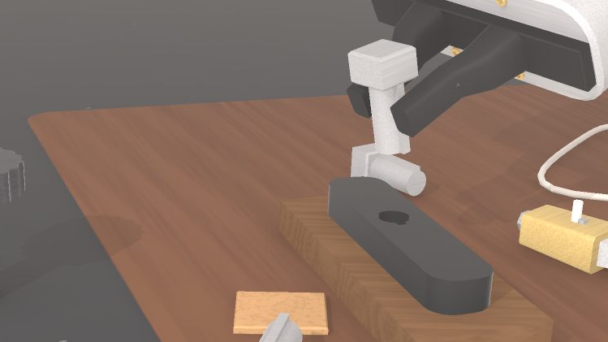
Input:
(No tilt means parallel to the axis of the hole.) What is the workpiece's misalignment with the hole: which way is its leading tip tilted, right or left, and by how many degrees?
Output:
Right, 9 degrees

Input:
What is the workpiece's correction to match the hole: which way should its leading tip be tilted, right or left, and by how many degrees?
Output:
Left, 9 degrees

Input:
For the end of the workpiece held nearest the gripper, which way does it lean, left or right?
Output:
left

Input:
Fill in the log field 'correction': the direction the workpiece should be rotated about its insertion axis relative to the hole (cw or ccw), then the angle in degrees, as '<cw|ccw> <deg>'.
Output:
cw 19

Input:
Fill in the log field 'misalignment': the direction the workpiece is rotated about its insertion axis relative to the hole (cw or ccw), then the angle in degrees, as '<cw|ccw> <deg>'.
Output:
ccw 19

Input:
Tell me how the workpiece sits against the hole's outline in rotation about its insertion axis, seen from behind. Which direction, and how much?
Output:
Counterclockwise, 19 degrees

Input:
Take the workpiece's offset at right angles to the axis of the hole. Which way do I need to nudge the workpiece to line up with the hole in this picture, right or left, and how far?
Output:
Right, 2.5 mm

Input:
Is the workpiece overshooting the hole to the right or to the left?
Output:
left

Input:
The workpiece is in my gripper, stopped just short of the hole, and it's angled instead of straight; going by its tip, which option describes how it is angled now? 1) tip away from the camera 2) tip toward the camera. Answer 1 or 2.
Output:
1

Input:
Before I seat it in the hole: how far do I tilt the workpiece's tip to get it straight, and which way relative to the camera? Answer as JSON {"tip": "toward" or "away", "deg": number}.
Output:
{"tip": "toward", "deg": 6}

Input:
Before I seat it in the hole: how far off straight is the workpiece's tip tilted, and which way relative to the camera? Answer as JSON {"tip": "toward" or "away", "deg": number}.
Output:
{"tip": "away", "deg": 6}
